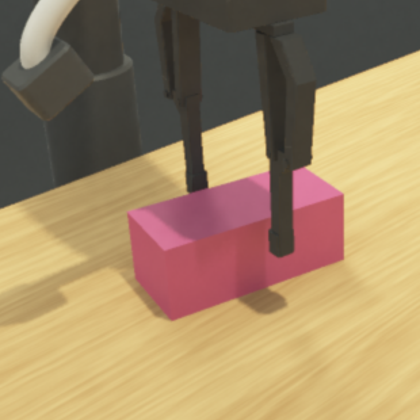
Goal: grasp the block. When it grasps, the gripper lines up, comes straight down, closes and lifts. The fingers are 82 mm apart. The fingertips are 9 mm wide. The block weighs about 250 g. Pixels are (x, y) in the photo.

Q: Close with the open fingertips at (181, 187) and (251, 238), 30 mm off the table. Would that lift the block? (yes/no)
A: no
